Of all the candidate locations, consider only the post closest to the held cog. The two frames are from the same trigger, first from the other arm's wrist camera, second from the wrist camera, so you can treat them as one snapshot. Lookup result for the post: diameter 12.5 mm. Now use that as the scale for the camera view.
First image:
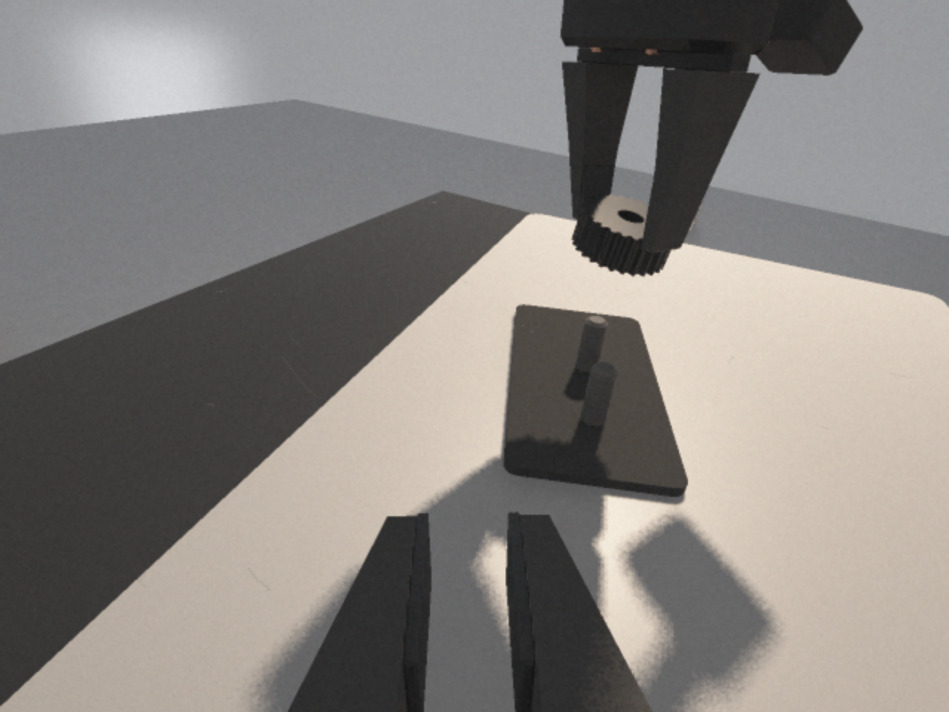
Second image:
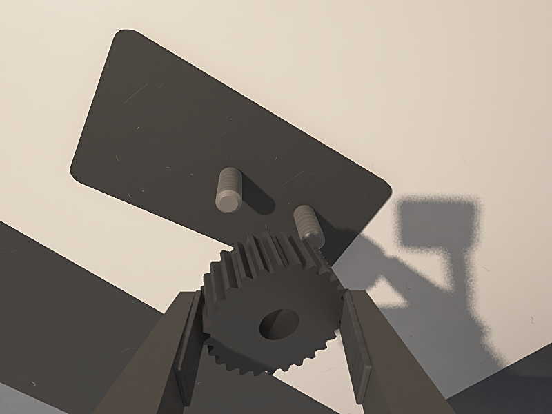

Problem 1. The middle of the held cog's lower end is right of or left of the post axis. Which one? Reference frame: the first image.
right
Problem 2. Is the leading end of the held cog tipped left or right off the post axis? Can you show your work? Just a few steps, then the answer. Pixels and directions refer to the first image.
Leading end at (617, 250)
10 mm back along its center line: (624, 231)
If it were straight, that would be at (622, 230)
The difference has a component of 2.7 px right
At about 2.18 px/mm, that's 2.7 / 2.18 = 1.2 mm
Its back end leans asin(1.2 / 10) = 7° that way, so its leading end points left
Final answer: left
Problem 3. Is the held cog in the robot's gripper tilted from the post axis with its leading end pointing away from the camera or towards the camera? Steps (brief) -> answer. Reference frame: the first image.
If it were straight, the held cog would be seen about 71° from end-on
It's seen about 65° from end-on
Its back end leans 71 - 65 = 6° towards the camera, so its leading end points away from the camera
Final answer: away
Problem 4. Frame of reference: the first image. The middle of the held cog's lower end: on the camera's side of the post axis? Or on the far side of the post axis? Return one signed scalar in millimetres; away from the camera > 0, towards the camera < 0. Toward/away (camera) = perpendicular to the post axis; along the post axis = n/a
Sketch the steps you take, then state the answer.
The first image: leading end at (617, 250), post at (597, 319)
The second image: leading end at (266, 286), post at (228, 203)
Let g be the gap along the axis, d the offset away from the first image's camera, and s the offset to the right in the first image
s ≈ 2.5 mm
In the first image it looks 34.0 mm out along the axis: 0.9 g + 0.44 d = 34.0
In the second image it looks 15.5 mm across the axis (right is positive): -0.83 d + 0.55 s = 15.5
Solving: g = 46.1 mm, d = -17.0 mm
Final answer: -17.0
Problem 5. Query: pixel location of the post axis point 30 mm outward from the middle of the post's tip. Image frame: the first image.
(608, 268)
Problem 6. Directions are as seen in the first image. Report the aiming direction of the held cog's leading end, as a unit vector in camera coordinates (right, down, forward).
[-0.18, 0.76, 0.62]
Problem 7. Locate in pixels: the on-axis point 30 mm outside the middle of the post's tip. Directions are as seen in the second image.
(225, 240)
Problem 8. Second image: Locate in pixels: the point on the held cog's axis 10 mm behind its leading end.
(273, 306)
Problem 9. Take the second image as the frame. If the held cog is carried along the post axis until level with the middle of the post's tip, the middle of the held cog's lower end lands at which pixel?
(259, 219)
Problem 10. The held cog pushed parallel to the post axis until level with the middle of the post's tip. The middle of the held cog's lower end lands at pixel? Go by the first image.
(598, 334)
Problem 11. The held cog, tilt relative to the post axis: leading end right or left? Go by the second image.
left
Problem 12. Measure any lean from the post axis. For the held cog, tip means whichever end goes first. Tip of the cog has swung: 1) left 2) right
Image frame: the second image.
1
